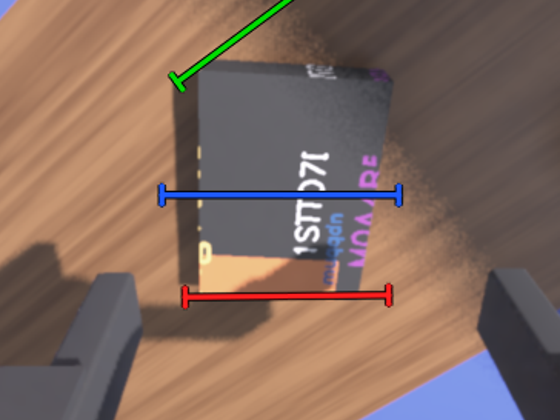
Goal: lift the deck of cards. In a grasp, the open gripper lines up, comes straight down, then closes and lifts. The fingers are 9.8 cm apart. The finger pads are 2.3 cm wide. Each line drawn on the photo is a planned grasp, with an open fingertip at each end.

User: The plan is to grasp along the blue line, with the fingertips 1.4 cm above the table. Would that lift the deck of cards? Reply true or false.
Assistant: true
